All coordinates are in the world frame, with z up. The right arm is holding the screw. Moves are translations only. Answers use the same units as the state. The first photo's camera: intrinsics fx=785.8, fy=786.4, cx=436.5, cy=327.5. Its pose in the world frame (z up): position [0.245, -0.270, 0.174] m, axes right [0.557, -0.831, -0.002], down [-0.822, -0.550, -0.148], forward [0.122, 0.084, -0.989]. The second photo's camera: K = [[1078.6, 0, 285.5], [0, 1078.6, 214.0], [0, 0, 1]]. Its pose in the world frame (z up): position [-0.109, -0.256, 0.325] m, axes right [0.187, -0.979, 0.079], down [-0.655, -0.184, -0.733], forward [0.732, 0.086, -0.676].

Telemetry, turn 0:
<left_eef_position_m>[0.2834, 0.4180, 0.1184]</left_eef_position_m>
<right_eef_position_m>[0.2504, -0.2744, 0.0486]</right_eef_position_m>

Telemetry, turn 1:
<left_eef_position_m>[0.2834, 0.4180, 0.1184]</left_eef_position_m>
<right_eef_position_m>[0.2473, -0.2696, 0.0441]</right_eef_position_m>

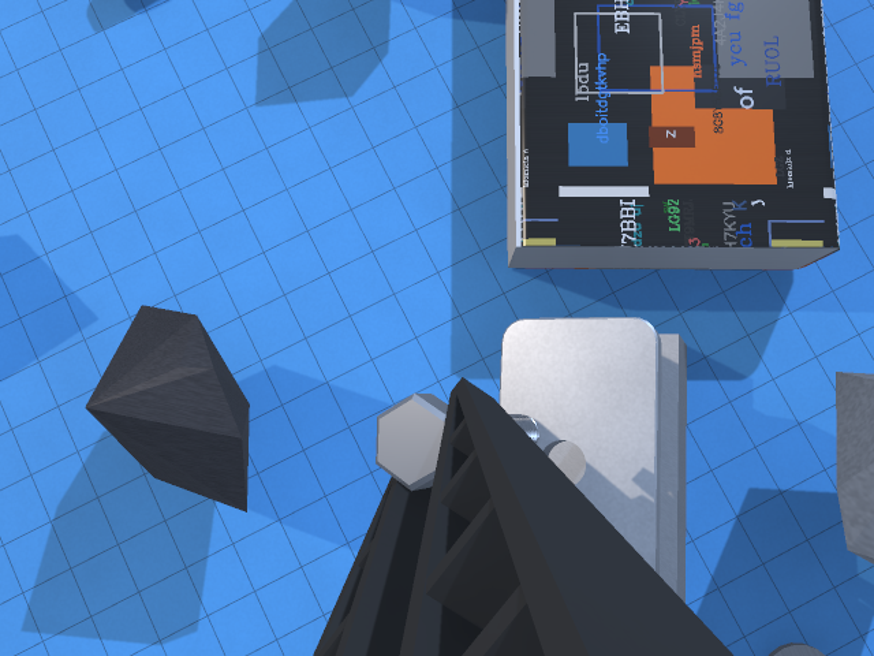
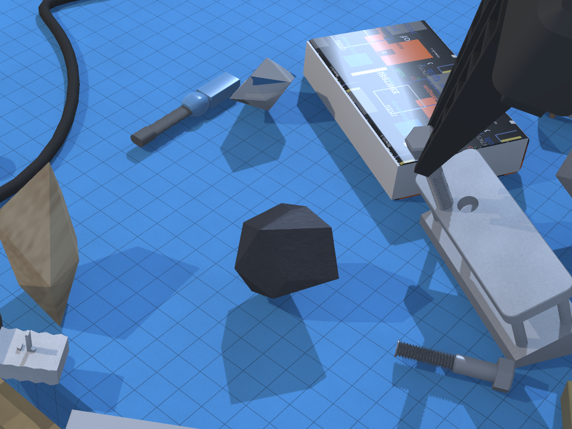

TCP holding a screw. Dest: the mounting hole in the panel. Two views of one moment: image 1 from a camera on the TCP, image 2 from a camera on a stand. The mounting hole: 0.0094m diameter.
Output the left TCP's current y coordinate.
0.4180
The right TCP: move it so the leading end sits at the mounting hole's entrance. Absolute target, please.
[0.2466, -0.2794, 0.0465]
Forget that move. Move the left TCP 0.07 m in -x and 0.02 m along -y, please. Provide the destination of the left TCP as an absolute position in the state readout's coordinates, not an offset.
[0.2134, 0.3980, 0.1184]
